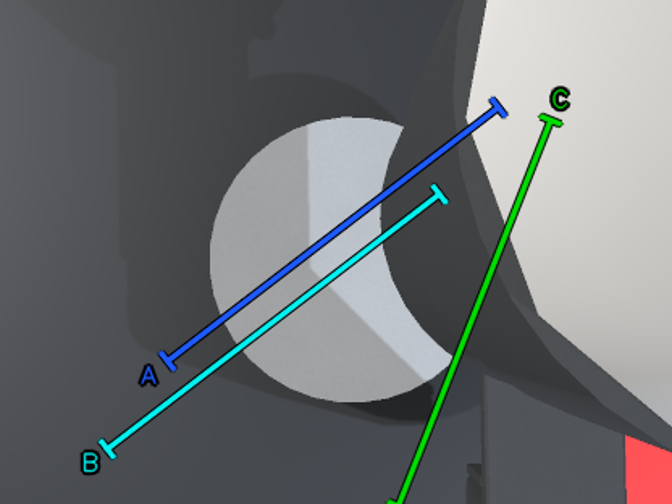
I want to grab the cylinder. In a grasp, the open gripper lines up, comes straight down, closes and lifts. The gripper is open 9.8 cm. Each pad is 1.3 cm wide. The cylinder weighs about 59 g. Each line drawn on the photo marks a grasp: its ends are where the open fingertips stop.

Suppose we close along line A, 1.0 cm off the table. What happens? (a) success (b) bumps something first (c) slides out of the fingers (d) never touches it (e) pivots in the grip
a
